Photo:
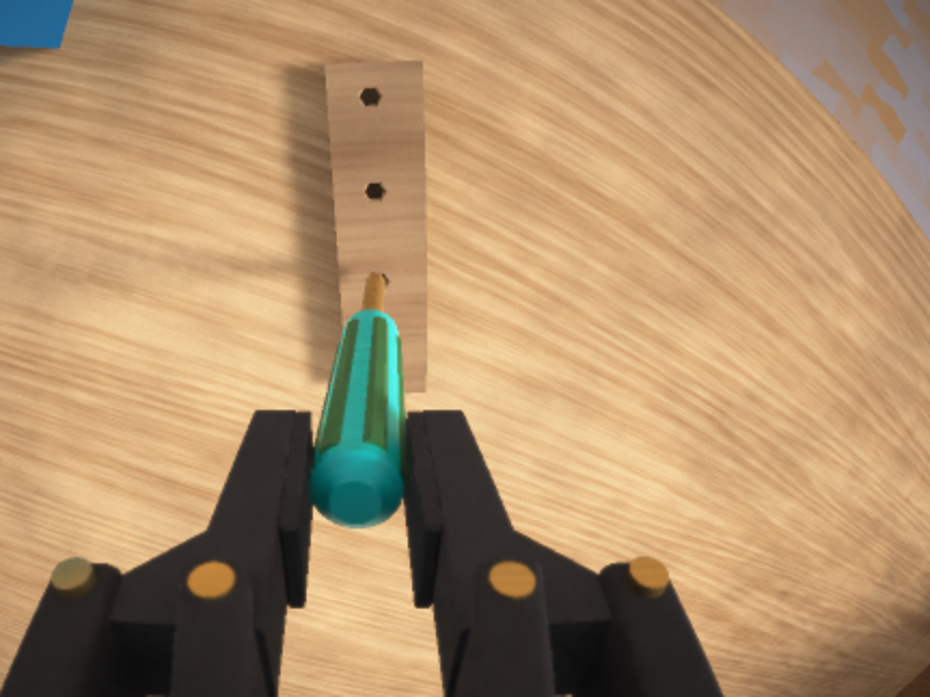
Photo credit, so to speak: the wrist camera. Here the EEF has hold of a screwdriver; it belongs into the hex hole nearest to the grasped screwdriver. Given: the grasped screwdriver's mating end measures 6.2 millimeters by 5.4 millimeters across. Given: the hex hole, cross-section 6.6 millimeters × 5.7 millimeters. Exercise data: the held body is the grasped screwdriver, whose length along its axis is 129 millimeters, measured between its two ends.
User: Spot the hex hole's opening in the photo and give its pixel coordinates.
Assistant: [378, 282]
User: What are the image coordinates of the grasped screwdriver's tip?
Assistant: [375, 279]
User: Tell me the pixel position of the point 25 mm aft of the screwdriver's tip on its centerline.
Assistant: [373, 298]
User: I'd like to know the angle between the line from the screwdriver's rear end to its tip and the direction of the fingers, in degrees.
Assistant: 6
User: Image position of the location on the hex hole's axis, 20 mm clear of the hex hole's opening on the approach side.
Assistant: [380, 301]
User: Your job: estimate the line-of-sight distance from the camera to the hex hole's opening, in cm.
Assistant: 20.5 cm
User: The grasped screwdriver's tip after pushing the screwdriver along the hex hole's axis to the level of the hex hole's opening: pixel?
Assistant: [374, 273]
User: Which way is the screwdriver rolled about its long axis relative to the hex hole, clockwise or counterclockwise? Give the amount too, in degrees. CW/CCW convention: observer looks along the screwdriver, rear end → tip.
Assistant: Can't tell exactly from this view: probably between 22° clockwise and 9° counterclockwise. I'd look again from closer, or from another side.
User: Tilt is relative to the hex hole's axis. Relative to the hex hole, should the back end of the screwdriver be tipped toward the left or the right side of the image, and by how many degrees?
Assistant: Toward the right side, 3 degrees
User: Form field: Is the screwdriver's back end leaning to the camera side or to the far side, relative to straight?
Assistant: The back end leans 5° to the camera side.
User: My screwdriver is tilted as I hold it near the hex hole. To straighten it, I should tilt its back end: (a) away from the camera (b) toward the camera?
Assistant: a
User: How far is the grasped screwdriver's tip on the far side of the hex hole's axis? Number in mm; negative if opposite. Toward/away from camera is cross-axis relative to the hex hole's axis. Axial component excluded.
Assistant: -3.5
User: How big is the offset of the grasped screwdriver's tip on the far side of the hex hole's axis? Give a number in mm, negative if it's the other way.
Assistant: -3.5
